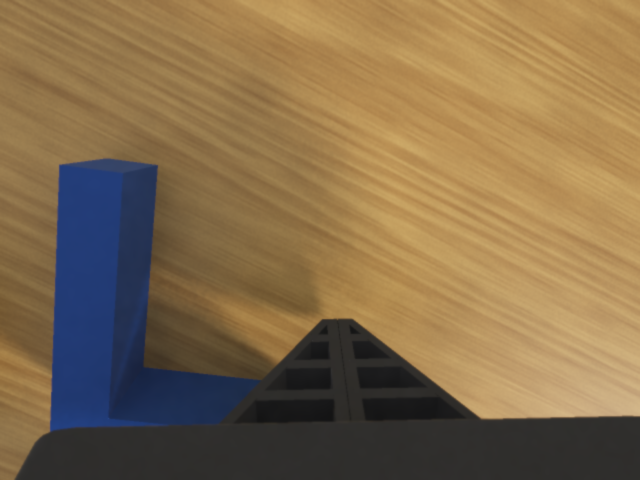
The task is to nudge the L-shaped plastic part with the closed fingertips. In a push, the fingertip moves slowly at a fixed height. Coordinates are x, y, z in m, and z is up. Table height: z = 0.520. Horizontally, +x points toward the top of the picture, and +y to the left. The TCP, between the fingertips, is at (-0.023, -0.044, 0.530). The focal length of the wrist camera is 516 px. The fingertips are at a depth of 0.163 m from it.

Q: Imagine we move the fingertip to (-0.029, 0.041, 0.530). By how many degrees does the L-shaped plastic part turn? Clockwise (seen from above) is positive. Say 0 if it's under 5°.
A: 0

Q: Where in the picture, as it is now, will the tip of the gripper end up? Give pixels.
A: (63, 354)

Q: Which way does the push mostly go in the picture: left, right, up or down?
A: left

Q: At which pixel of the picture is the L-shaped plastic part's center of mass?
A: (149, 353)

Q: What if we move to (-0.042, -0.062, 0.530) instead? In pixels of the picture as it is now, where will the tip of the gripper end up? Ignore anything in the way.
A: (390, 385)
